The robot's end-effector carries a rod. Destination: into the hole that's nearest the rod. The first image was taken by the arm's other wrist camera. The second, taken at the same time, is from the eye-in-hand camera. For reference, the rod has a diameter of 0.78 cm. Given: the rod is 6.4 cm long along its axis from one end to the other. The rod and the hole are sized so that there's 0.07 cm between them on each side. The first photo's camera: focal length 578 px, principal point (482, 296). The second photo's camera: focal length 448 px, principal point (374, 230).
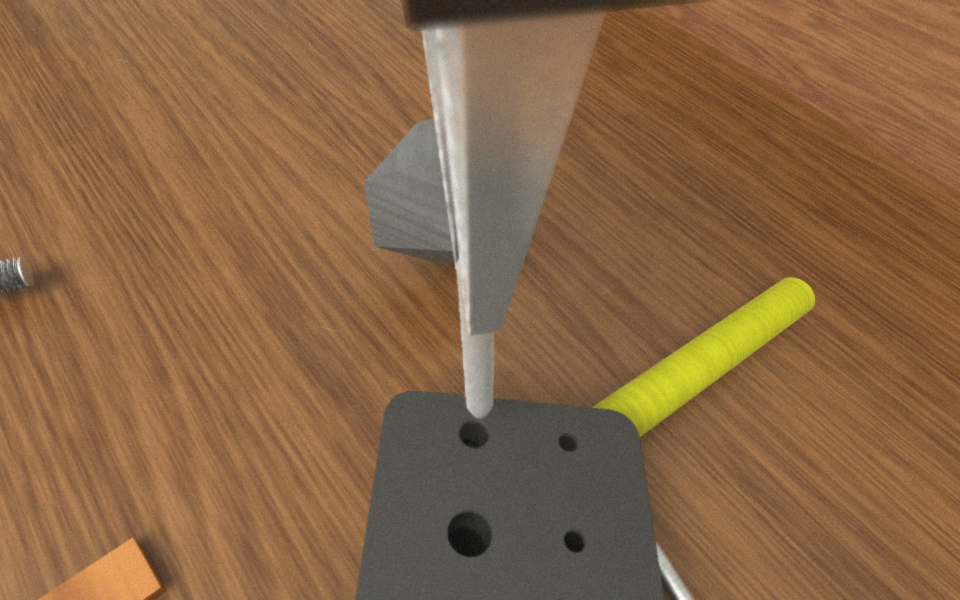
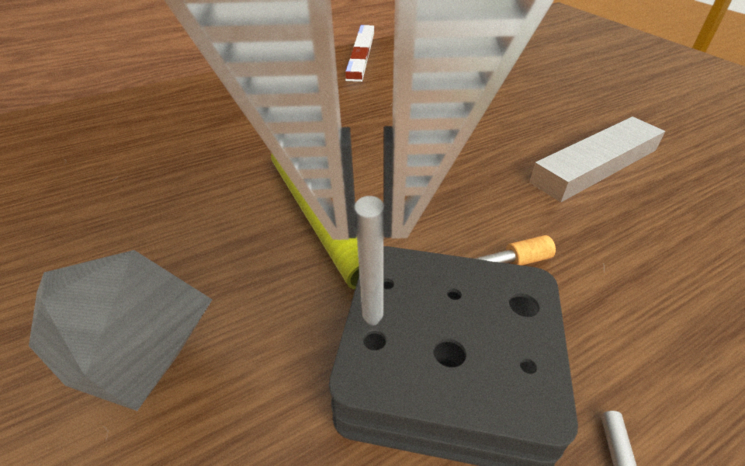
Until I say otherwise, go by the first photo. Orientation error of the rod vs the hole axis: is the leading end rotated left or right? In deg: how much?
8° right
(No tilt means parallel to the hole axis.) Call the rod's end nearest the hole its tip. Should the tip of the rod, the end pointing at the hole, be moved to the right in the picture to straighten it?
No
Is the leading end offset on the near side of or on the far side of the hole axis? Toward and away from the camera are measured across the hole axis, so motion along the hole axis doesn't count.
Far side
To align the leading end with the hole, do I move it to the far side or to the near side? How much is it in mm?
0.8 mm to the near side
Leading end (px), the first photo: (479, 410)
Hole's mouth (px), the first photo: (474, 433)
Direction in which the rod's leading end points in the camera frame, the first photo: [0.01, 0.63, 0.78]
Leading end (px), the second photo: (372, 319)
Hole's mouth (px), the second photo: (374, 339)
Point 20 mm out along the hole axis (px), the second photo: (375, 308)
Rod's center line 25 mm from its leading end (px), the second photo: (371, 283)
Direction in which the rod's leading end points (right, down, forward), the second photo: [0.01, 0.63, 0.78]
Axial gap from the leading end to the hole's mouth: 13.5 mm
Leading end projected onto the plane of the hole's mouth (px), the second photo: (372, 339)
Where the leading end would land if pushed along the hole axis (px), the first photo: (474, 431)
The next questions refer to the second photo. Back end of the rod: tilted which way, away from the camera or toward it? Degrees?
Toward the camera, 8°
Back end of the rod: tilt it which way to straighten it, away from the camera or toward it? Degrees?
Away from the camera, 8°
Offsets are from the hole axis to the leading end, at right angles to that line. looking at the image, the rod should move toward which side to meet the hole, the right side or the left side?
the right side
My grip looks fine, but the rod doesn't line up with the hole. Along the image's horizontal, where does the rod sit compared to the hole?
To the left of it.
